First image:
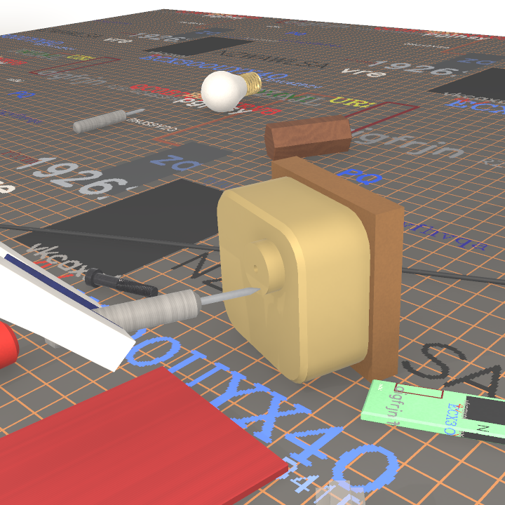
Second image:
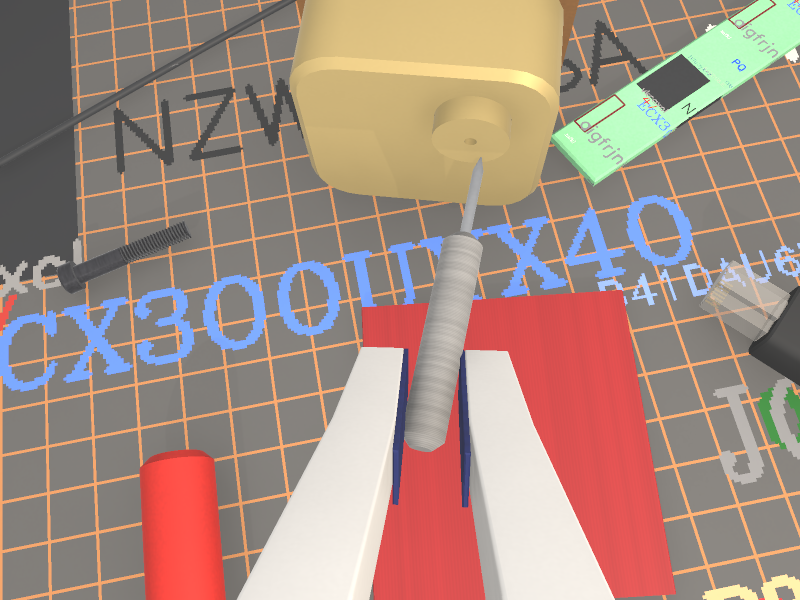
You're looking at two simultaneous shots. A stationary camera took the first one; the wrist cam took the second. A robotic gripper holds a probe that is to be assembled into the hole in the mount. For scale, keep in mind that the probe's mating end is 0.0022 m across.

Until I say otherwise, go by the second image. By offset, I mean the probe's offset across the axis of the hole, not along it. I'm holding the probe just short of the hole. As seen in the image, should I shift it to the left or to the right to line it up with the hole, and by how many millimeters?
To the left, 2 mm
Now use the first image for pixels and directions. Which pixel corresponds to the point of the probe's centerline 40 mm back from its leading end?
(129, 316)
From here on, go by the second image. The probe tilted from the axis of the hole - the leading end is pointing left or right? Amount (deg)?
right, 5.6°
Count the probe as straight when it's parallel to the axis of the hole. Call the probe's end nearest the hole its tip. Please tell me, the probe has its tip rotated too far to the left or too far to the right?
Too far to the right.
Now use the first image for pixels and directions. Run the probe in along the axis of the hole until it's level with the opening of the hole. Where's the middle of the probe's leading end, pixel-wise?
(260, 288)
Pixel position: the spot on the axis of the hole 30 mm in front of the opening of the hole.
(162, 295)
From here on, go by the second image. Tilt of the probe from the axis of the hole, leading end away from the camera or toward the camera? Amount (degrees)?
away, 1.5°
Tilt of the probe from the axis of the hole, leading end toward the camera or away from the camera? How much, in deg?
away, 1.5°
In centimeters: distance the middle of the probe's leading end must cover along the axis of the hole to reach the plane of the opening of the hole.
0.0 cm
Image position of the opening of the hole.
(470, 141)
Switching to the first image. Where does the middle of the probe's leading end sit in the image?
(260, 288)
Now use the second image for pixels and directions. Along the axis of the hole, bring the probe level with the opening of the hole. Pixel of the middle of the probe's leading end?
(481, 156)
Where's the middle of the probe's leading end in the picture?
(480, 157)
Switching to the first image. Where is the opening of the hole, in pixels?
(255, 269)
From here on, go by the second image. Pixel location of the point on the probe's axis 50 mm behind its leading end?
(434, 379)
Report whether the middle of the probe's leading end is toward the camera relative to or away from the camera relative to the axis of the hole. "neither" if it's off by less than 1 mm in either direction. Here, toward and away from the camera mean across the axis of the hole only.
away
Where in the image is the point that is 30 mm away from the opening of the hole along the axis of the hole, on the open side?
(457, 274)
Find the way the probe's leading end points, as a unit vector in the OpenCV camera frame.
[0.21, -0.91, 0.36]
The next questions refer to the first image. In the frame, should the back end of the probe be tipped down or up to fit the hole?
down
